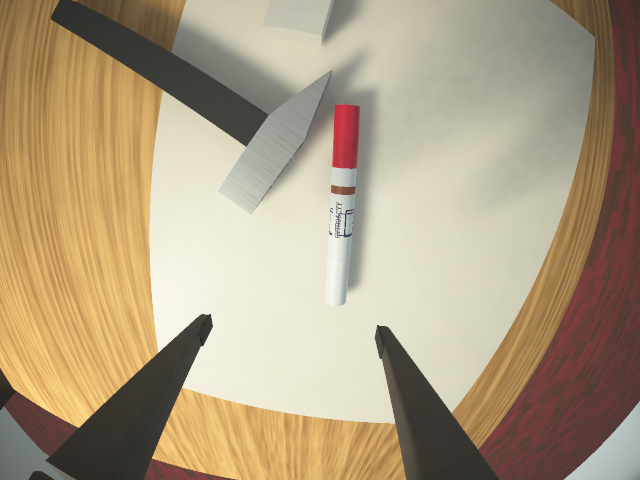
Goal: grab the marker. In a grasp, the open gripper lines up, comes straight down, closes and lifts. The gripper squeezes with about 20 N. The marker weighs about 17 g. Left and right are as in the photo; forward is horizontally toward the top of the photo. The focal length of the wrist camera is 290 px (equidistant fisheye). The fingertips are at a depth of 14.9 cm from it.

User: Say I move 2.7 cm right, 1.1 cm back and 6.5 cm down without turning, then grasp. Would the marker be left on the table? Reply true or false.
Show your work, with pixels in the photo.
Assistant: Open fingertips: (276, 282) and (395, 288)
Their height above the table: 0.8 cm
Way in: clear.
The fingers overlap it by 0.8 cm from their tips.
Width at the pads: 1.5 cm
Once gripped, the pads press on it about 5° from head-on.
Weight: about 17 g
Center of mass: (341, 211), 5.7 cm horizontally from the middle of where it's gripped
The pads can hold that.
Answer: false
